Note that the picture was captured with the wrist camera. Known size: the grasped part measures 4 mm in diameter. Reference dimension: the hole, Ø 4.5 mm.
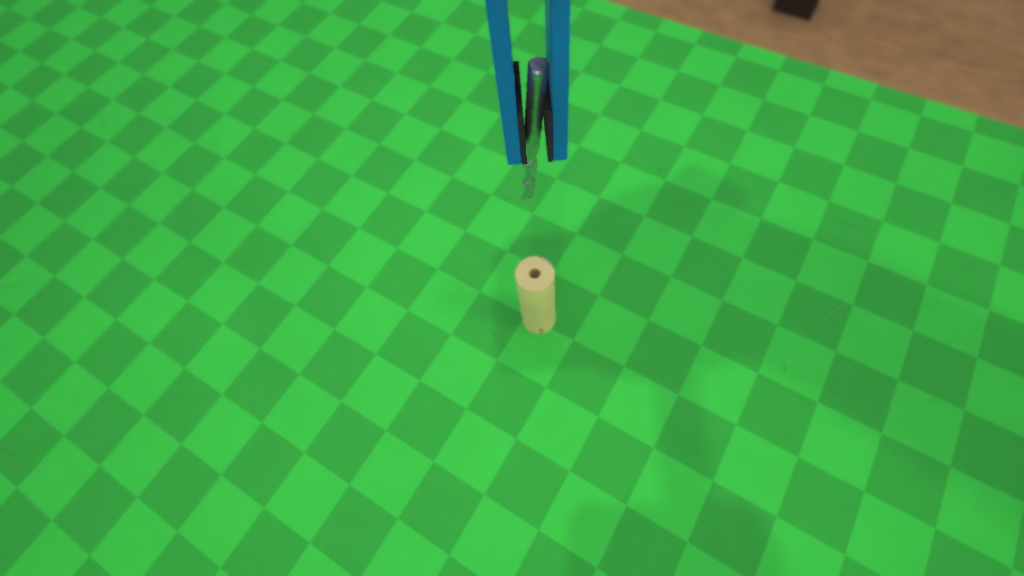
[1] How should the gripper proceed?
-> Tilt the grasped part's top 5° left and 10° farther from the camera, pivoting on its lower end. Shift the grasped part 3.4 mm farther from the camera. Then push it straight in.
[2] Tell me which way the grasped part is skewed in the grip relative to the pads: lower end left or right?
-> Left
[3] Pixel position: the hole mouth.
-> (534,273)
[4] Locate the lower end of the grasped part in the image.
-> (527,196)
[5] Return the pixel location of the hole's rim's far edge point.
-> (534,267)
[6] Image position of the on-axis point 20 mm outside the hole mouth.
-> (532,247)
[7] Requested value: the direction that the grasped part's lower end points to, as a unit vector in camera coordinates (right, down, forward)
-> [-0.02, 0.28, 0.96]
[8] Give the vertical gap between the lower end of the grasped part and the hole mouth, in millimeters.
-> 55.0
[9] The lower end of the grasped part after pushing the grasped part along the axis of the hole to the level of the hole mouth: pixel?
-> (535,280)
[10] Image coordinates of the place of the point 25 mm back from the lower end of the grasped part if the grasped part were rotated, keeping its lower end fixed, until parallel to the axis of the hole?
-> (521,136)
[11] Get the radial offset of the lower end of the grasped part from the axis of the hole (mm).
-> 3.4
